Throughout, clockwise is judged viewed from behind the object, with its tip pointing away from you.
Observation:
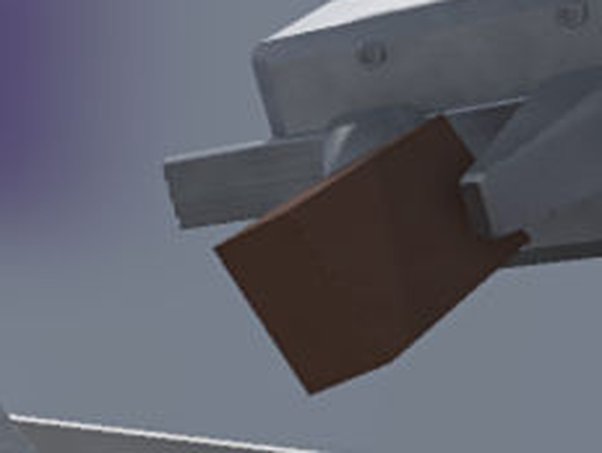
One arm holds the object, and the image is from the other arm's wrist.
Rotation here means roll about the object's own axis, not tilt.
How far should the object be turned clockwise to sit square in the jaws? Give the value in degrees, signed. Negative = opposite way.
-18
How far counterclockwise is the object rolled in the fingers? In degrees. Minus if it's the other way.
-18
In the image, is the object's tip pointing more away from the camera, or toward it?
toward
